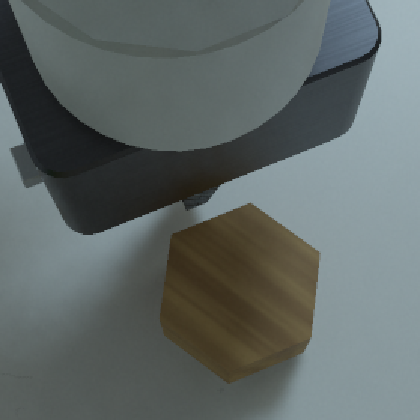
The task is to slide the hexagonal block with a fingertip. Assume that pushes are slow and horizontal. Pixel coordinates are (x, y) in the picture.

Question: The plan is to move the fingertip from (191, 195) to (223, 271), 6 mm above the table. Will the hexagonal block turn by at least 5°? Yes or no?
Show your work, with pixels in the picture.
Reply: In the picture, it goes mostly down.
The center of mass is at (239, 295). Projected to the push's height, it's at (238, 301).
The push's line passes through the center of mass.
Pushing down, through the center of mass, slides it with almost no turn.
Answer: No
